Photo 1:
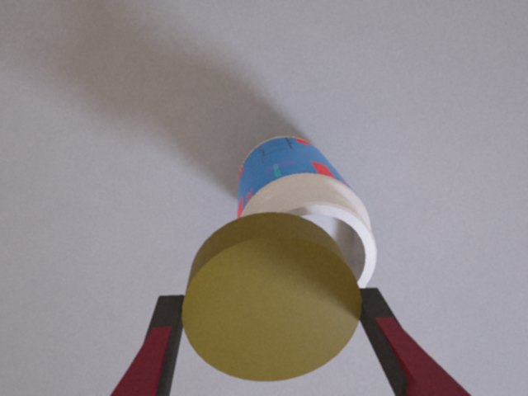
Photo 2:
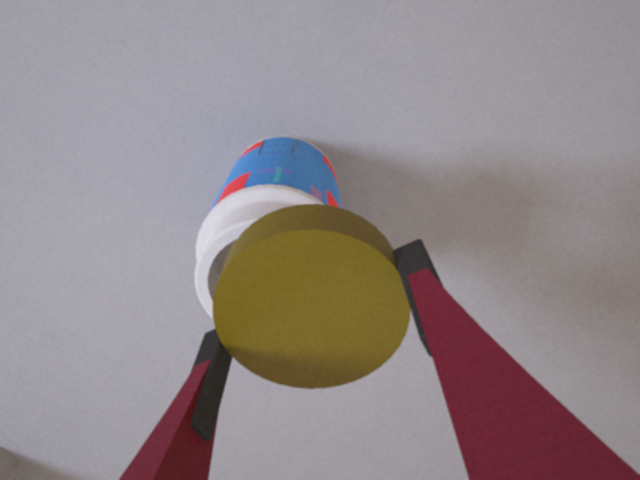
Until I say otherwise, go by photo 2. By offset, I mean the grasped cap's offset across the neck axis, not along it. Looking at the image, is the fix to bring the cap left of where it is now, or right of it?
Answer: The fix is to bring it left.
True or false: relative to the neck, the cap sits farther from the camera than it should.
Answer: False
